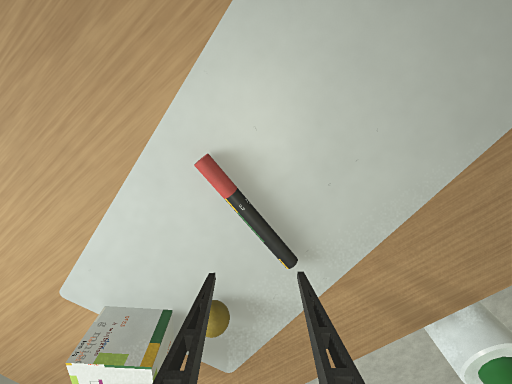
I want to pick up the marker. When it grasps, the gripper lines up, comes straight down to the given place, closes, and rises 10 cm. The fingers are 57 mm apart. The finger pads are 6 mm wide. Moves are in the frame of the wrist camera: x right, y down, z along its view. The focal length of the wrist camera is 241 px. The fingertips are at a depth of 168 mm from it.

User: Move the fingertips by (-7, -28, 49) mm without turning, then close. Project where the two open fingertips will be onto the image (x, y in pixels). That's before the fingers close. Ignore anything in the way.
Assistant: (216, 225) and (279, 224)

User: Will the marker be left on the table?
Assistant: Yes

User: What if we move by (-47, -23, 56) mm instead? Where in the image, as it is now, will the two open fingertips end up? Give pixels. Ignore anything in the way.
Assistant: (175, 230) and (236, 229)

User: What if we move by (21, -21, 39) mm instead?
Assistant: (248, 235) and (314, 234)

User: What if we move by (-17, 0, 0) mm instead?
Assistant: (191, 275) and (273, 274)
